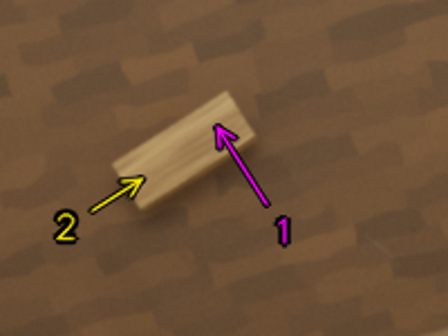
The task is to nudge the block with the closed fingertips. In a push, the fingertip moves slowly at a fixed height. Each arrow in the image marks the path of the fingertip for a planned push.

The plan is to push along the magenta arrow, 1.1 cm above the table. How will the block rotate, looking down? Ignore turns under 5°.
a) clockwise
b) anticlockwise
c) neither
b
